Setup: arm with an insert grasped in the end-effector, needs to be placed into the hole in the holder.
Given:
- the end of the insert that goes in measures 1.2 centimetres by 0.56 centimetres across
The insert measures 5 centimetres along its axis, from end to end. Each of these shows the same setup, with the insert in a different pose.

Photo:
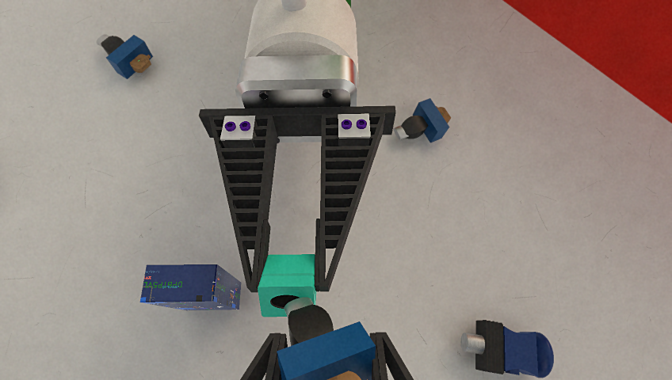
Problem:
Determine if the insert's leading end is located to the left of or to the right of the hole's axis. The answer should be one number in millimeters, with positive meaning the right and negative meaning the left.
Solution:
5

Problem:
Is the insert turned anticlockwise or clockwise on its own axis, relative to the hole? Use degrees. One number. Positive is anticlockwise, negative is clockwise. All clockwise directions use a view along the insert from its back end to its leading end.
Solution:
0

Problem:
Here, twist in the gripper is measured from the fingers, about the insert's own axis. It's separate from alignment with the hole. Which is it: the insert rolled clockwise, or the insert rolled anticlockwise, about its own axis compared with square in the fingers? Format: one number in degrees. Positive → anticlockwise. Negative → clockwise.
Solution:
0

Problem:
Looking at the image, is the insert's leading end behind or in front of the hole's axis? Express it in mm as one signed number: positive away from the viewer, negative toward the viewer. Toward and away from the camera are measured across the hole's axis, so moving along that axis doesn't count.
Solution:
-2
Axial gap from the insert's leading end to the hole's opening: 2 mm

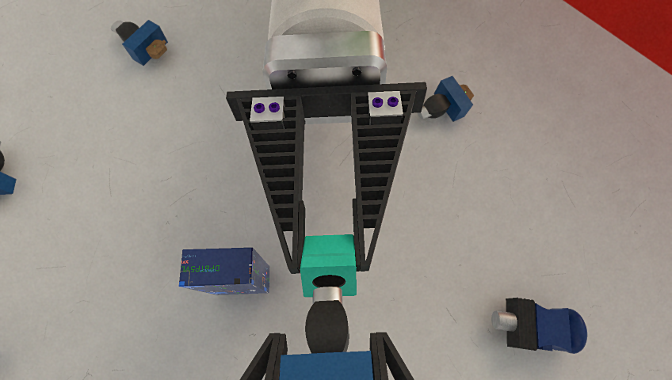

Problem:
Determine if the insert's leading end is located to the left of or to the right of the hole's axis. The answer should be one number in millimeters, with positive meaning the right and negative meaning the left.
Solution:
-1

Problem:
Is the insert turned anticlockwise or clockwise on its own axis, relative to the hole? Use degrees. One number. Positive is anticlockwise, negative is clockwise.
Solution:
2

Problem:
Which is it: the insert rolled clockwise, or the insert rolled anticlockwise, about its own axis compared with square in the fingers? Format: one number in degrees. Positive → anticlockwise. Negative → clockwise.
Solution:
3

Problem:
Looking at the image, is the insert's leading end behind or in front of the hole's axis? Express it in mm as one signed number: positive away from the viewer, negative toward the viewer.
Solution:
-1
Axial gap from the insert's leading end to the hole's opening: 6 mm

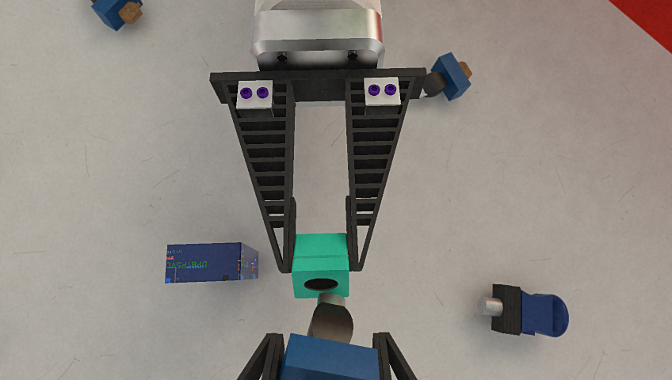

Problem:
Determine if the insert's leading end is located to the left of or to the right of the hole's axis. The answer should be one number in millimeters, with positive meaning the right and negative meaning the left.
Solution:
5

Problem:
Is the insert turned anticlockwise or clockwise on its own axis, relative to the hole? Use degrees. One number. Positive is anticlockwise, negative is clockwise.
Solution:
-15

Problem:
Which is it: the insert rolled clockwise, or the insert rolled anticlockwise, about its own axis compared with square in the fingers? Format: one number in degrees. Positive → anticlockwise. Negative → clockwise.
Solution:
-15

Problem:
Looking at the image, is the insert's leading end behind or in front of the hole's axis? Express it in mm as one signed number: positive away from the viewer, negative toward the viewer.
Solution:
6
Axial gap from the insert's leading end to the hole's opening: 2 mm

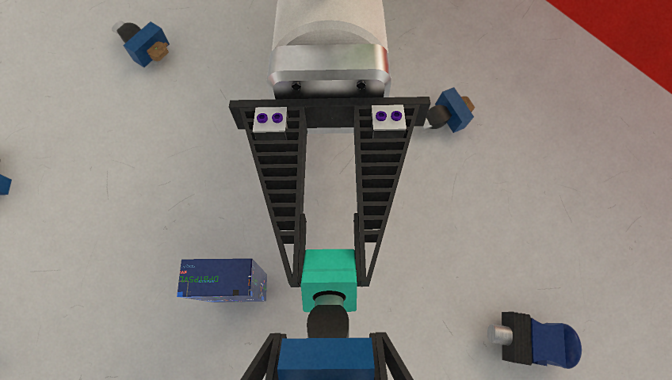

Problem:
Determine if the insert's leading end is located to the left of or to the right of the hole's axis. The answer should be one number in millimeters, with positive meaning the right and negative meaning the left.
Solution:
0

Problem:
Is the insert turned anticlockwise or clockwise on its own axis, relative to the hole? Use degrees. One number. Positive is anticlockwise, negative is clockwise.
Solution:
0

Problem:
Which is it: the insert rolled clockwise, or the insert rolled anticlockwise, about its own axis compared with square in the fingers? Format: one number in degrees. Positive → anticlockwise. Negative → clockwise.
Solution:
0

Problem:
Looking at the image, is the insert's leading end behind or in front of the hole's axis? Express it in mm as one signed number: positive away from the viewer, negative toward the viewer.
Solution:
0
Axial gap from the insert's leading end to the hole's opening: 1 mm

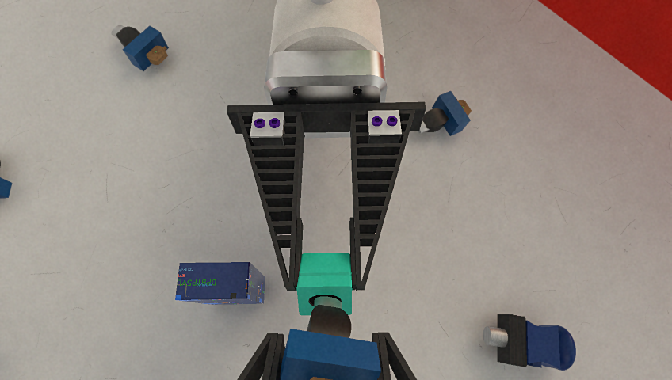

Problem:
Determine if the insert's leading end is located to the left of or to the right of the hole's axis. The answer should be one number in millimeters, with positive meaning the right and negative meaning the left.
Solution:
1

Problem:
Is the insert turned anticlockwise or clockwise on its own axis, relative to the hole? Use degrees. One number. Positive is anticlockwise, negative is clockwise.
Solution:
-14

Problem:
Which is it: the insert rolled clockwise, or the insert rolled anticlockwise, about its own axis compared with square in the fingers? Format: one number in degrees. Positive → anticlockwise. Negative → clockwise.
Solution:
-14

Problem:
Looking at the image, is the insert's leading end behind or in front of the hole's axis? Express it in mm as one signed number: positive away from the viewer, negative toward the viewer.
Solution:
-2
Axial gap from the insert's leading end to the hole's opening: 2 mm

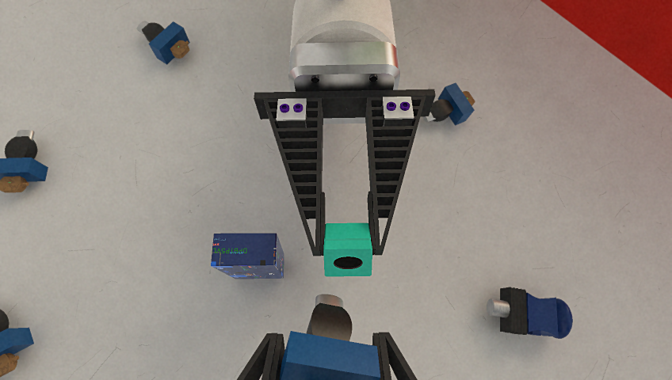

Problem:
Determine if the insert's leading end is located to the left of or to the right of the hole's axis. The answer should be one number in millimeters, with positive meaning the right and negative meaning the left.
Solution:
-8

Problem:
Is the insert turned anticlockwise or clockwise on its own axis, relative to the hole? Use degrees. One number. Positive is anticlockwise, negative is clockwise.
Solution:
-15

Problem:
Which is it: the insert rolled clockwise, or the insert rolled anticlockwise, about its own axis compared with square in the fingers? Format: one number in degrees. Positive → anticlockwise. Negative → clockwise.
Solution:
-15

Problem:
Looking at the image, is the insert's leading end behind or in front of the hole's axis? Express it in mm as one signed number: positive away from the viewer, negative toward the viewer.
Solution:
-1
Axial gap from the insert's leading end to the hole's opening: 25 mm

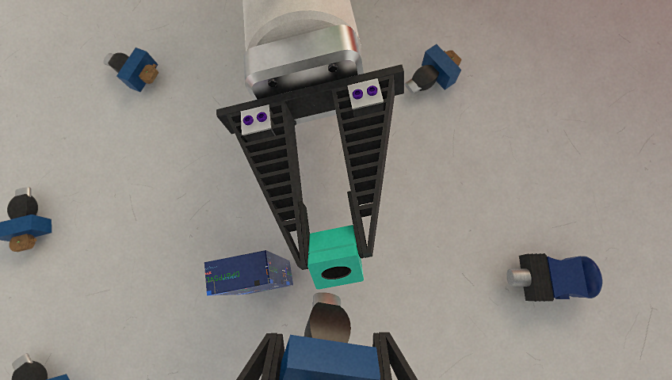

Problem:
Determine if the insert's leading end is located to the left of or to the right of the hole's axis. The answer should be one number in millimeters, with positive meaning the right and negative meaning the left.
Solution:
-4

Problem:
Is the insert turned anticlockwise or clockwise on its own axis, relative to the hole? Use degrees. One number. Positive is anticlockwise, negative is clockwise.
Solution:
-29

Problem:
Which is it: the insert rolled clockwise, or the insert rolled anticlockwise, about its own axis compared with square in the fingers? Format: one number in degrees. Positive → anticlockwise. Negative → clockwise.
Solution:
-16

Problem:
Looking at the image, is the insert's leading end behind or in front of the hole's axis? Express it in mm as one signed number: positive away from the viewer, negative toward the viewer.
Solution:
-2
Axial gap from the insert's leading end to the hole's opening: 16 mm

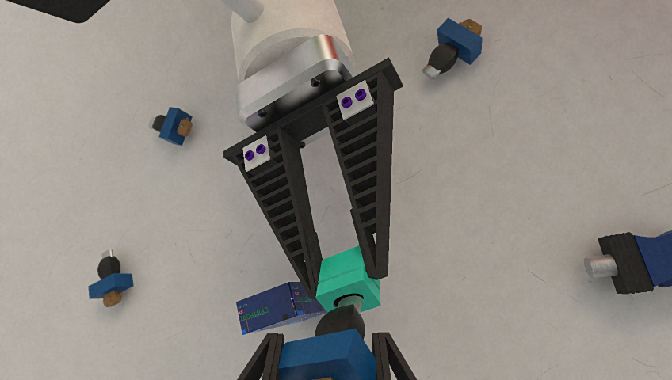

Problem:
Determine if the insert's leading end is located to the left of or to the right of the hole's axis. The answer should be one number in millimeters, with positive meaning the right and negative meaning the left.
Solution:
1

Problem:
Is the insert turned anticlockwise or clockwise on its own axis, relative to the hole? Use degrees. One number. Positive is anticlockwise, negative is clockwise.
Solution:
2

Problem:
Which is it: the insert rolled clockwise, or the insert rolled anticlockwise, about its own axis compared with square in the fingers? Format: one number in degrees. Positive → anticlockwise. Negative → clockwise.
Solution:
30

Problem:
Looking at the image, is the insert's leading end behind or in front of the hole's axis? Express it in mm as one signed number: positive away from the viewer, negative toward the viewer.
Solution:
-1
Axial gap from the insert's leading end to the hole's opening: 1 mm
